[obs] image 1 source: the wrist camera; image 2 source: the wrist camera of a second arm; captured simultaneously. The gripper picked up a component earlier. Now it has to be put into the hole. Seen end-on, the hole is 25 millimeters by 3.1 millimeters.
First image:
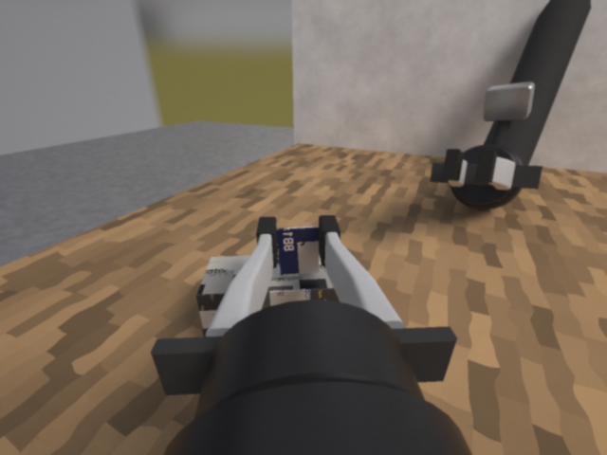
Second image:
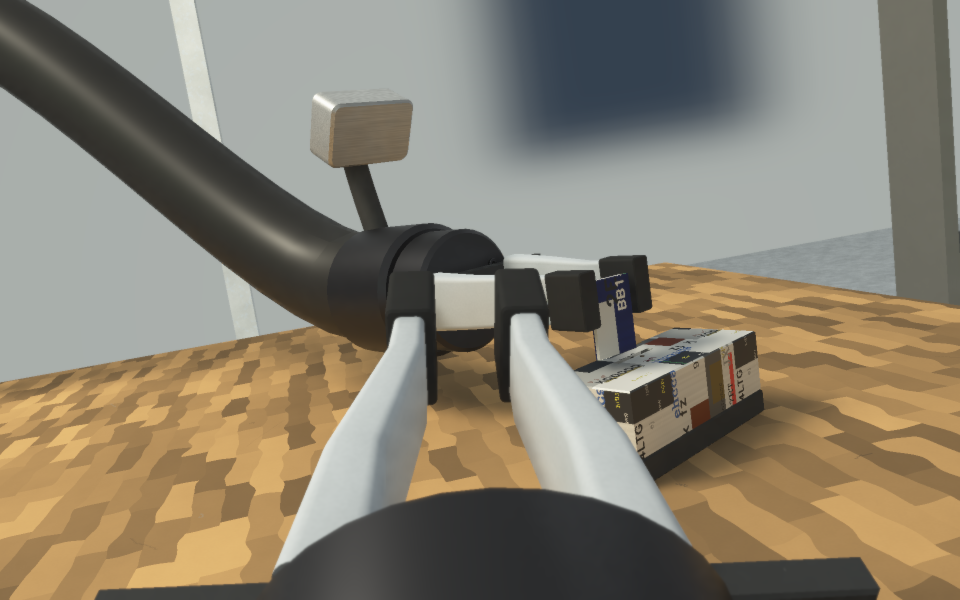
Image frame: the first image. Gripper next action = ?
Swing the component's top 2° right, pivoting on its leading end. Shift the component 11 mm left. Then slide it straight in.
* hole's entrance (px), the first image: (281, 278)
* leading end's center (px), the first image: (299, 272)
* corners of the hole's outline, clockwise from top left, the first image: (262, 277), (301, 276), (302, 279), (261, 280)
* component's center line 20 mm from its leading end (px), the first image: (298, 245)
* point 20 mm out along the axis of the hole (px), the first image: (280, 251)
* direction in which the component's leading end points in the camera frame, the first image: [0.04, 0.87, 0.48]
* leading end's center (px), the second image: (616, 354)
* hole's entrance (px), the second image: (633, 355)
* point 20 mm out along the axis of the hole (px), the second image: (628, 309)
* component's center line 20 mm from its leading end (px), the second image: (611, 306)
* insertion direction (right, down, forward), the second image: [0.15, 0.98, 0.15]
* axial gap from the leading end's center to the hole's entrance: 4 mm
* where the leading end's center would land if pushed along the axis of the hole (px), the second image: (618, 362)
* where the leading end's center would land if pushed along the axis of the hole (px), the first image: (299, 277)
